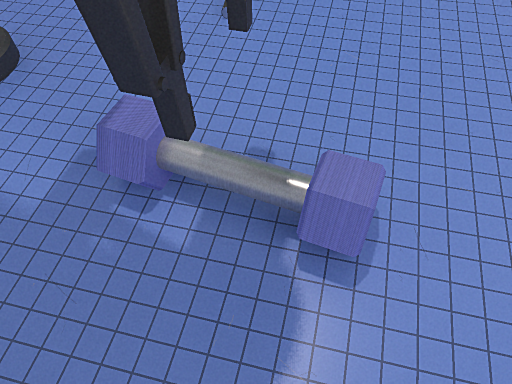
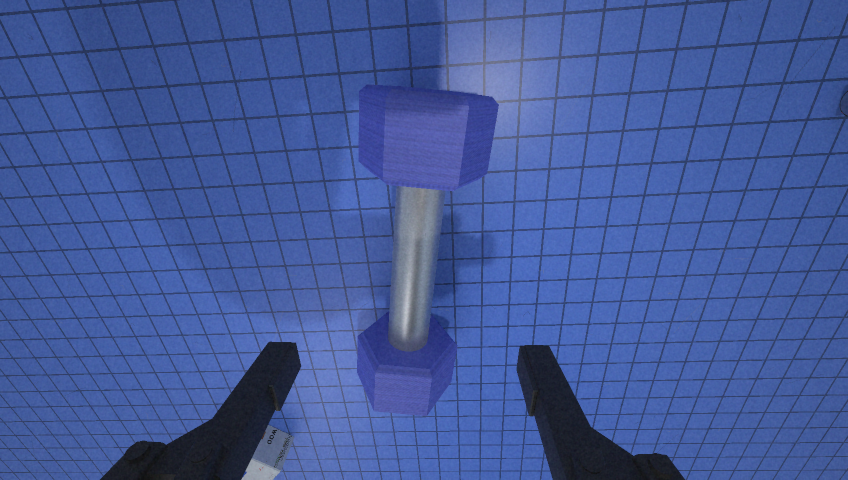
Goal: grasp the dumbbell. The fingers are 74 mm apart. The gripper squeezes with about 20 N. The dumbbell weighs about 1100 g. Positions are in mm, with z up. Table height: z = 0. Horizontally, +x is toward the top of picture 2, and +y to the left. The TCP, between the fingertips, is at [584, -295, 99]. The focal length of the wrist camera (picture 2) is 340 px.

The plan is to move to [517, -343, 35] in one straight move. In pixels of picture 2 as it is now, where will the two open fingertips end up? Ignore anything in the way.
[437, 361] and [564, 363]

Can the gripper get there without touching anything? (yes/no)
no

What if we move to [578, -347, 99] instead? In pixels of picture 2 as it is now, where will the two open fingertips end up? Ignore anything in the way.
[450, 369] and [672, 372]

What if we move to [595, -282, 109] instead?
[239, 349] and [486, 353]
